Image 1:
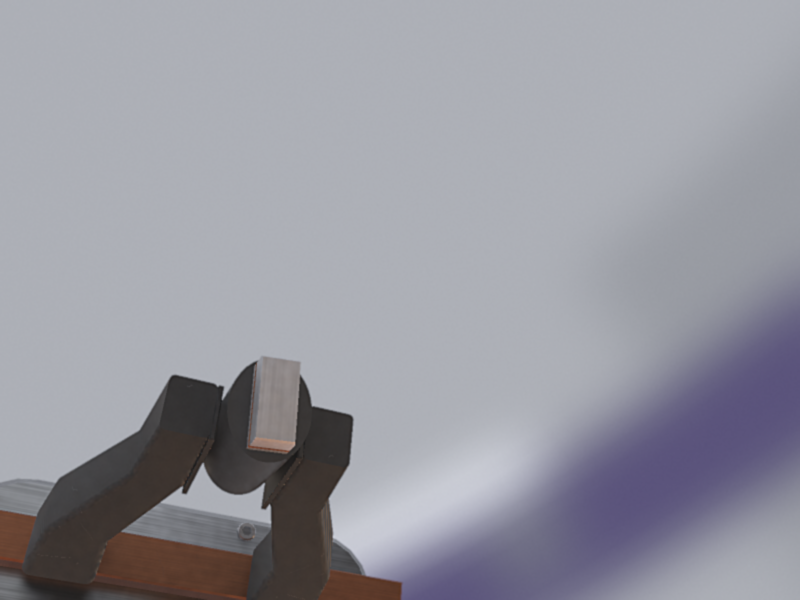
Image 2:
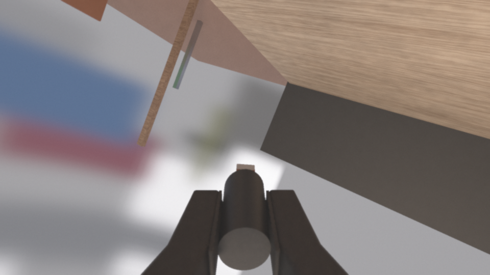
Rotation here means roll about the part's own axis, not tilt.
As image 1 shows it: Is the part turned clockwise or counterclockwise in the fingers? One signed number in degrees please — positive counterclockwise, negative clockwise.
5
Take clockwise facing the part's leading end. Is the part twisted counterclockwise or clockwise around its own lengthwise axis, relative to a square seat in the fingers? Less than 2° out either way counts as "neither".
counterclockwise
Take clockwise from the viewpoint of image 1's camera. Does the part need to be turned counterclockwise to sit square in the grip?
no
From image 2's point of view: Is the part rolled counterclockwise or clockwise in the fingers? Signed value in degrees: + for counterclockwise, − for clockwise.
-5
